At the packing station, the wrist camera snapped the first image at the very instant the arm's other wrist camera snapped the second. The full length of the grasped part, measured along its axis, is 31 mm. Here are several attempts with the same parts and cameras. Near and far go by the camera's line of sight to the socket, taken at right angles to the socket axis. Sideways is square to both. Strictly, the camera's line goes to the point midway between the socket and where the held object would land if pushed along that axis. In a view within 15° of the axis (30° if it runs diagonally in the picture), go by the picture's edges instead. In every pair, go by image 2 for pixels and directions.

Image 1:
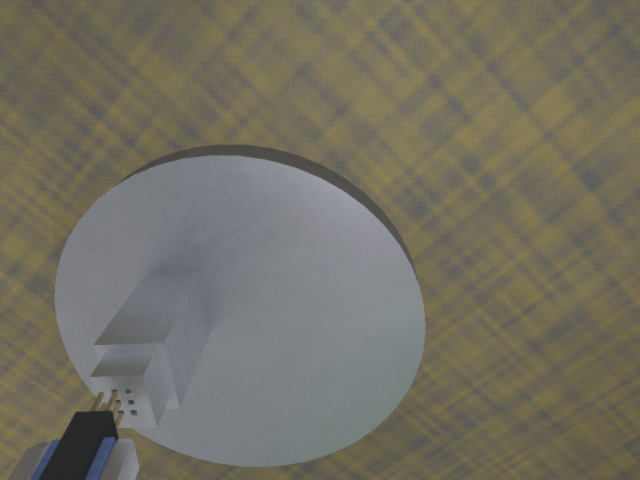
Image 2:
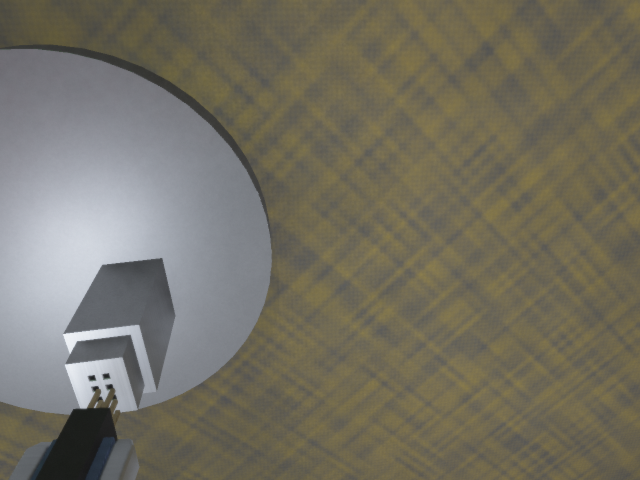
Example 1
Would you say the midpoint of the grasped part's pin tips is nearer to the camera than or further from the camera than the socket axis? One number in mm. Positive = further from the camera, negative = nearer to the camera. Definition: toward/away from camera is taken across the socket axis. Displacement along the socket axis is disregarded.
1
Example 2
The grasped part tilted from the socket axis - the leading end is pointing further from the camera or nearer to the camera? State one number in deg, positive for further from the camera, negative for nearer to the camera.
-2
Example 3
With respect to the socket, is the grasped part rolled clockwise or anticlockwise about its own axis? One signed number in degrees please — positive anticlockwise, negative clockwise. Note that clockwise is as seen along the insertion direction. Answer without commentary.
-3
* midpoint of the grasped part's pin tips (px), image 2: (108, 401)
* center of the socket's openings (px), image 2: (102, 388)

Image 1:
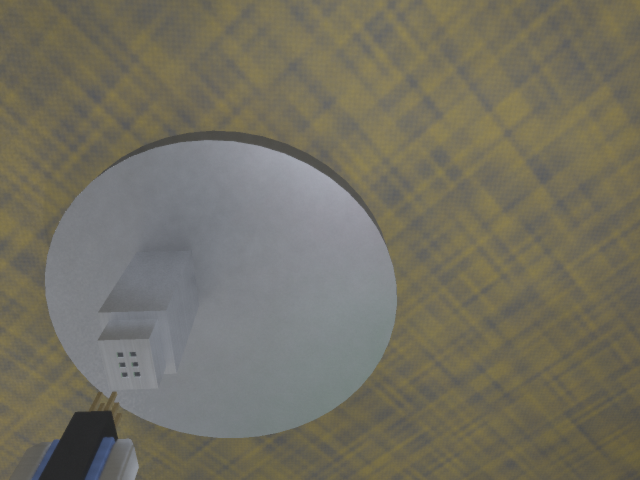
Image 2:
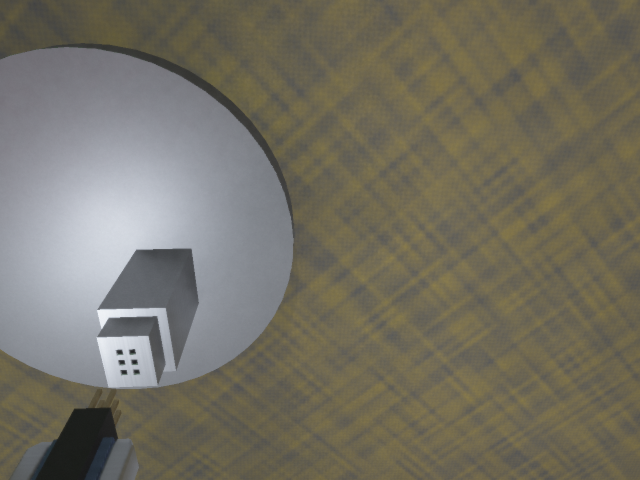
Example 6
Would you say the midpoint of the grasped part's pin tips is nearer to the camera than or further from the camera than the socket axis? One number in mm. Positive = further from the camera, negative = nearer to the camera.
0
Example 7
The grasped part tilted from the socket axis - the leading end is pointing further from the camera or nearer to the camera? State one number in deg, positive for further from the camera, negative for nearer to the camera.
0
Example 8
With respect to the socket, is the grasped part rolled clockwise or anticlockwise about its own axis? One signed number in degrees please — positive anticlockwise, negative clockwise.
0
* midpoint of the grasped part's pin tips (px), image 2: (109, 401)
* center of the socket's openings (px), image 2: (128, 362)
